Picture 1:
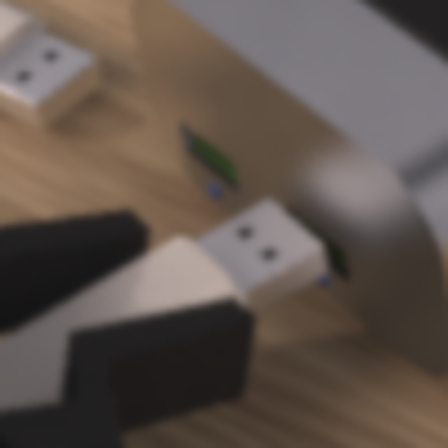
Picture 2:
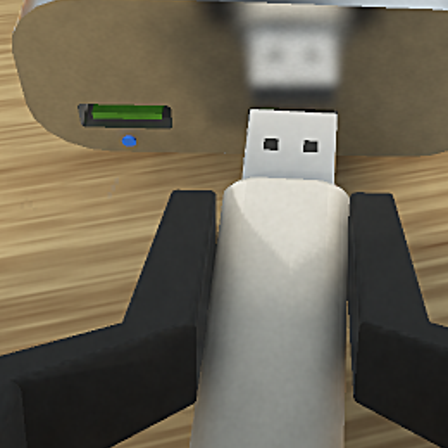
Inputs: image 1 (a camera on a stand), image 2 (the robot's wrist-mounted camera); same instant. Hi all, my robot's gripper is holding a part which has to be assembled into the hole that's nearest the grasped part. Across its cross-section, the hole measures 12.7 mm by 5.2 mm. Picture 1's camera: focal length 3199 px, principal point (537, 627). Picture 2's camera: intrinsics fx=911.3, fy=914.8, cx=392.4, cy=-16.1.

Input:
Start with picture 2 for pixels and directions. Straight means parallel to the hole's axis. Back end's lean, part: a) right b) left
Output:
b

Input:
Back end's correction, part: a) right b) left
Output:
a

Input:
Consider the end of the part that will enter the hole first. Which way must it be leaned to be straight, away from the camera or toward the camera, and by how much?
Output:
Away from the camera, 3°

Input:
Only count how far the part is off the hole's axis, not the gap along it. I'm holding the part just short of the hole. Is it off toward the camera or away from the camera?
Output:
It's off toward the camera.
